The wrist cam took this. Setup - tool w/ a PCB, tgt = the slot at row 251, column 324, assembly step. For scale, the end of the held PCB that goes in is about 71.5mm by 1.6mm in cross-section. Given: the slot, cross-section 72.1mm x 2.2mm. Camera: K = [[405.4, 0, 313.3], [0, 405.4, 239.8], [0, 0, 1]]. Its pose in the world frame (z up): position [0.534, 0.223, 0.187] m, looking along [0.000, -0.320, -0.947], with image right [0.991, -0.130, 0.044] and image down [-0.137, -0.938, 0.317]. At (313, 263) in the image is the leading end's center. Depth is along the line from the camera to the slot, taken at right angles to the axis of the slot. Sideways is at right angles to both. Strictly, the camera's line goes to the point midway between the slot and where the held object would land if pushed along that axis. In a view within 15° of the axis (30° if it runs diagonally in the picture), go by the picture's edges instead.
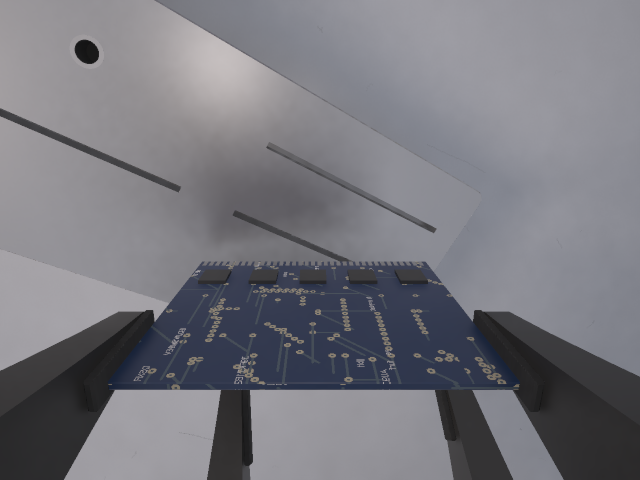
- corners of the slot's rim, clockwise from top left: (237, 211), (399, 281), (397, 285), (234, 216)
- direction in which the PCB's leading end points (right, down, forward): [0.00, -0.29, 0.96]
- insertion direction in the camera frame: [-0.21, -0.40, 0.89]
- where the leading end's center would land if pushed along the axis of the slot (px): (303, 242)
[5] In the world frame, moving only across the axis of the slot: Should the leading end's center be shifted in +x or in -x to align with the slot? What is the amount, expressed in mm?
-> 6.9 mm +x
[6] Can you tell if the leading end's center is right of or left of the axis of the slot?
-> left
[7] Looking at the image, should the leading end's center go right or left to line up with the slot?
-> right
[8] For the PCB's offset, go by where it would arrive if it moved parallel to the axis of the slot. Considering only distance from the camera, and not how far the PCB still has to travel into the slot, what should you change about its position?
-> Move it farther from the camera
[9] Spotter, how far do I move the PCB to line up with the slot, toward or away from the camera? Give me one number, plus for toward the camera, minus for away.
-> -7.3 mm
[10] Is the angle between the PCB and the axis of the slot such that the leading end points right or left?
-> right
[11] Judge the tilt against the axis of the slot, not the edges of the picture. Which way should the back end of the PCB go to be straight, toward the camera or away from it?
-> Away from the camera, by 12°.
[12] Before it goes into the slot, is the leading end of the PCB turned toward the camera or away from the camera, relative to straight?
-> away
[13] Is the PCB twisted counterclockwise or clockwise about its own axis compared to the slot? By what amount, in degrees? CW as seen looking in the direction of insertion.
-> 29° counterclockwise
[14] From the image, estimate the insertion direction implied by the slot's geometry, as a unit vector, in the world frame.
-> [-0.15, 0.11, -0.98]
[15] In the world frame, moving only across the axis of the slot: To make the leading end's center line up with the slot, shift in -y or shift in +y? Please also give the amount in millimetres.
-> 5.3 mm -y
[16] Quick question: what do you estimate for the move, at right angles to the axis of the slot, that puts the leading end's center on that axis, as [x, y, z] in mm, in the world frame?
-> [6.9, -5.3, -1.7]
